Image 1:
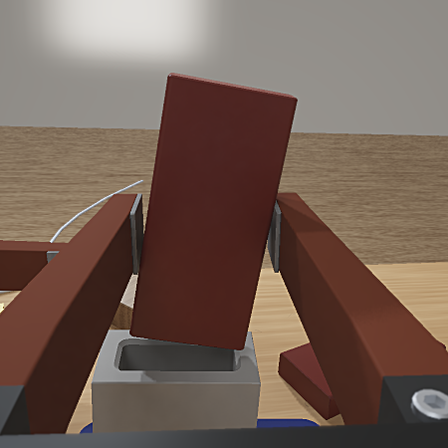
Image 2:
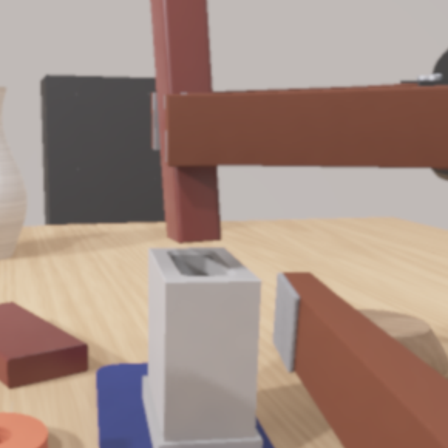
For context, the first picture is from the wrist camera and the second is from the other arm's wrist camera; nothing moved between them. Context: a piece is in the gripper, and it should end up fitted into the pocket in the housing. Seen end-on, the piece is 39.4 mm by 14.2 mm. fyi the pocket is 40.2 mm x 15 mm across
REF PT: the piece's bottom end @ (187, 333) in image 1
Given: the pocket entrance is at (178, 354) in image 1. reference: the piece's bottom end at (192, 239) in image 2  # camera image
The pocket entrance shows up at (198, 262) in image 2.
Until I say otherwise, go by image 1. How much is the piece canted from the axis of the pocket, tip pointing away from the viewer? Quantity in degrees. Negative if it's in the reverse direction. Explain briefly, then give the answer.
If it were straight, the piece would be seen about 55° from end-on
It's seen about 60° from end-on
Its rear end leans 60 - 55 = 5° away from the viewer, so its tip points toward the viewer
So: -5
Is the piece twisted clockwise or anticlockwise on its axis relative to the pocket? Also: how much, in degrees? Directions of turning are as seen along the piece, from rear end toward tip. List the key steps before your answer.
Across its tip, its midline runs from (132, 326) to (241, 340)
Matched to the pocket, that would run from (132, 326) to (241, 339)
So it's rolled about 1° clockwise
So: 1° clockwise
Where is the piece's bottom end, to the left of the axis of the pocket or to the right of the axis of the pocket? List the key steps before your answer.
Tip at (187, 333), pocket at (178, 354)
Gap along the axis ≈ 7.3 mm
Pushed straight in, it lands at (186, 351)
Its miss has a component of 8.2 px to the right
Scale that way ≈ 2.85 px/mm
Offset = 8.2 / 2.85 = 2.9 mm
So: Right
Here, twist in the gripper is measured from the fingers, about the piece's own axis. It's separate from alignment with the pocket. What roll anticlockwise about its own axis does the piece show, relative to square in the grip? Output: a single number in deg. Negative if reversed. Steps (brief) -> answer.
Across its tip, its midline runs from (132, 326) to (241, 340)
Square in the fingers, that would run from (132, 325) to (241, 340)
So it's rolled about 0°
So: 0
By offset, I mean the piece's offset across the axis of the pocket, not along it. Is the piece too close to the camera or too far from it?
Too far
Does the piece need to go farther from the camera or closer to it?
Closer to the camera, by 1.9 mm.
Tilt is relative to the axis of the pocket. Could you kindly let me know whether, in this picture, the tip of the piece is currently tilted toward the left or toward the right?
The tip is tilted toward the left.
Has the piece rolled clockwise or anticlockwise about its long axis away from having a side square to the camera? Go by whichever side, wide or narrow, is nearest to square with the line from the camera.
Anticlockwise
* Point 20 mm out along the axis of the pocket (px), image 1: (180, 304)
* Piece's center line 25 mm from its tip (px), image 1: (199, 268)
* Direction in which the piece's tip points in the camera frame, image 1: [-0.18, 0.95, 0.26]
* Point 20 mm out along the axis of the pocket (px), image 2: (200, 203)
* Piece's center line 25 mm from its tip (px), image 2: (187, 165)
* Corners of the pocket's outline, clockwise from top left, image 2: (169, 251), (209, 250), (233, 274), (185, 275)
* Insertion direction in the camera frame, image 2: [-0.01, 0.97, 0.23]
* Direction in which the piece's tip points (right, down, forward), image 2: [0.07, 0.99, 0.11]
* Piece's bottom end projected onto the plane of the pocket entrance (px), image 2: (192, 260)
